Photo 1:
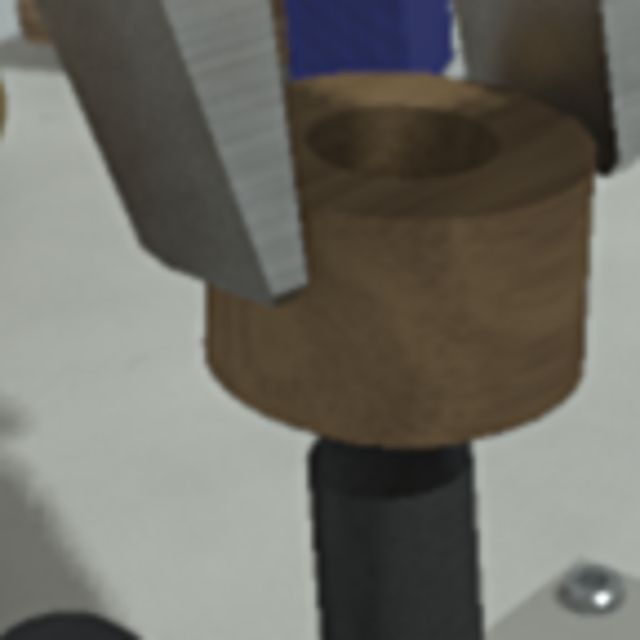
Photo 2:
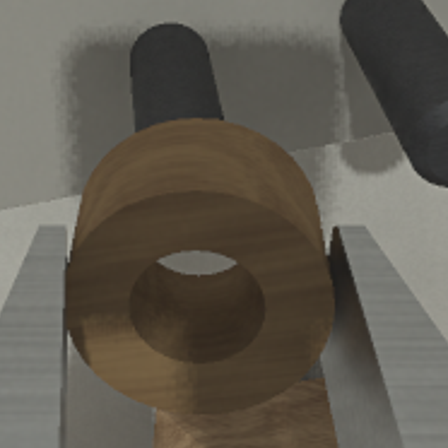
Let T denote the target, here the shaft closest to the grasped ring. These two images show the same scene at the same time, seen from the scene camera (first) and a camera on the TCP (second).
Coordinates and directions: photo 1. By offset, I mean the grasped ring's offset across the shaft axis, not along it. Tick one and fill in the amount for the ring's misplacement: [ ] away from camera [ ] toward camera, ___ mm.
Toward camera, 1 mm
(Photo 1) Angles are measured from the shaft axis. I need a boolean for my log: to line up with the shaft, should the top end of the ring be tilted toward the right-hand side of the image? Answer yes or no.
no
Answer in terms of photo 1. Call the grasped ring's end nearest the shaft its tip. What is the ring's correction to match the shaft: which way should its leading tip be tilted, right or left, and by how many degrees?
Right, 5.6 degrees
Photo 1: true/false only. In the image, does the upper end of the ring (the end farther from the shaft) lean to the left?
false
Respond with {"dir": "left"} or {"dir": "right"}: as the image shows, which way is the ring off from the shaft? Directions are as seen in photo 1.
{"dir": "right"}
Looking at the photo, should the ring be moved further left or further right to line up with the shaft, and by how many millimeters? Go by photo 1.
Further left, 1 mm
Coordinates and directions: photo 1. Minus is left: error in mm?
1 mm
